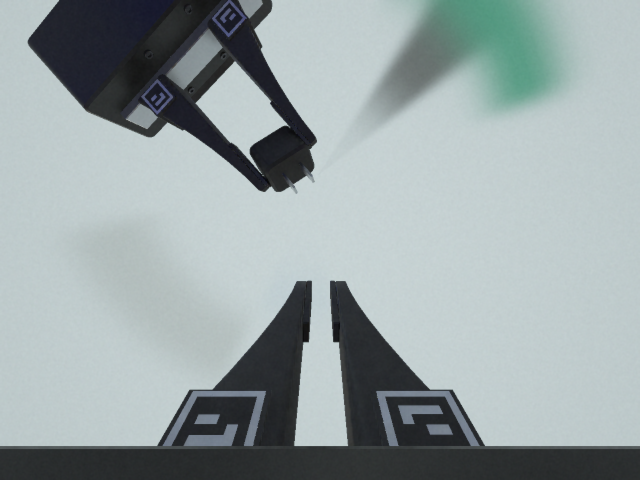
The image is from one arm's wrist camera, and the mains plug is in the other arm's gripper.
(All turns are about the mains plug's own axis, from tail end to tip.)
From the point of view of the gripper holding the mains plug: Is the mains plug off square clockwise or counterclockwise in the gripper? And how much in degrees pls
Counterclockwise, 15°

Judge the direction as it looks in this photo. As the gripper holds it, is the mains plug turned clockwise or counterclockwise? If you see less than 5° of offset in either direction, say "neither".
Clockwise

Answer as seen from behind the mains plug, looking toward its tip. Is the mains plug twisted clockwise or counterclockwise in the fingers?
Counterclockwise

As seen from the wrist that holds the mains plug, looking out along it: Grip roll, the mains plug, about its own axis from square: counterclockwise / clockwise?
Counterclockwise
